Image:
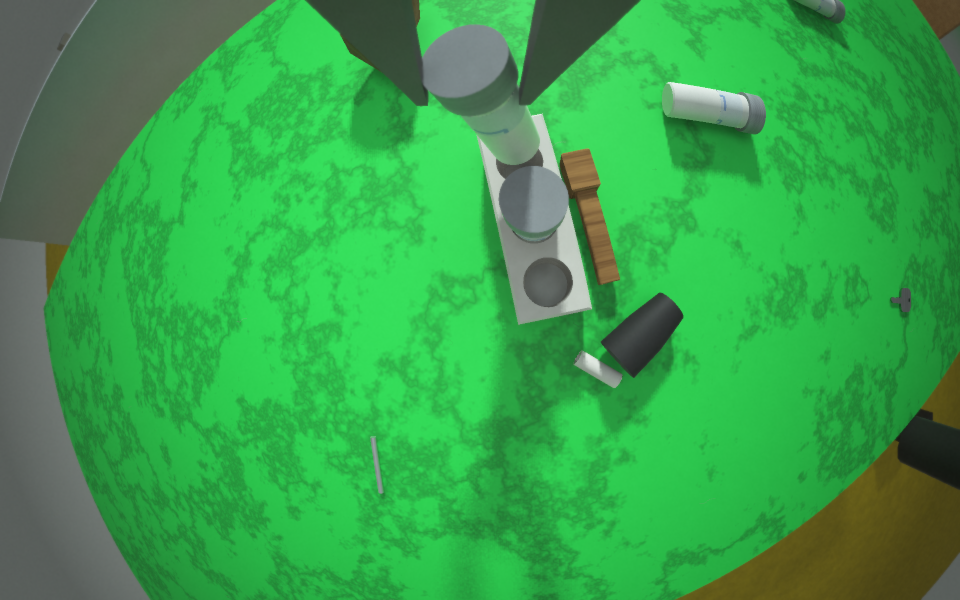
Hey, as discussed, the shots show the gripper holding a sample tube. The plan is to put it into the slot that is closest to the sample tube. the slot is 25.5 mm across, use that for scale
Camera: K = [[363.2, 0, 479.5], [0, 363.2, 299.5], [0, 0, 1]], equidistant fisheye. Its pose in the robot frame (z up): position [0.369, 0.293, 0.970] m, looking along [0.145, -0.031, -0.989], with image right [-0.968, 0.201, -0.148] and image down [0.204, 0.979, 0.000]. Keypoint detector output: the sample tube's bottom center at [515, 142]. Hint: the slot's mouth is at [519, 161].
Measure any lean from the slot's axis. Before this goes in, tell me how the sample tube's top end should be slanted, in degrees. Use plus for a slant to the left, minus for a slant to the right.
-10°
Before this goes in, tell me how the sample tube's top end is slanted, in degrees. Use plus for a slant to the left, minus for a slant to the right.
+10°
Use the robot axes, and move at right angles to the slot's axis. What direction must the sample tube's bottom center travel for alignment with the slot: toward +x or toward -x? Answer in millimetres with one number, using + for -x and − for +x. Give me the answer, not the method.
0.8
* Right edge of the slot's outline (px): [543, 158]
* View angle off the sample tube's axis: 26°
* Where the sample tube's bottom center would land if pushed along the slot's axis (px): [517, 160]
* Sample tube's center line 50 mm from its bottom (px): [483, 90]
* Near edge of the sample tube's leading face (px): [517, 162]
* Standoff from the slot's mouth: 23.5 mm
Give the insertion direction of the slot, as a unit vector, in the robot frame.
[0.00, 0.00, -1.00]
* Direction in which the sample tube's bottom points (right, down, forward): [0.31, -0.02, 0.95]
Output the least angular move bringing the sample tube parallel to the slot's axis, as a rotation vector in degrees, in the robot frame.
[-1, -10, 0]
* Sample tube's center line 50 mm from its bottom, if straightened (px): [506, 85]
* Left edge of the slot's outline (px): [496, 164]
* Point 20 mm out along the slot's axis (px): [517, 146]
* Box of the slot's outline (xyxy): [496, 140, 543, 183]
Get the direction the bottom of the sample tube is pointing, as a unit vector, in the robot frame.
[-0.17, 0.01, -0.99]
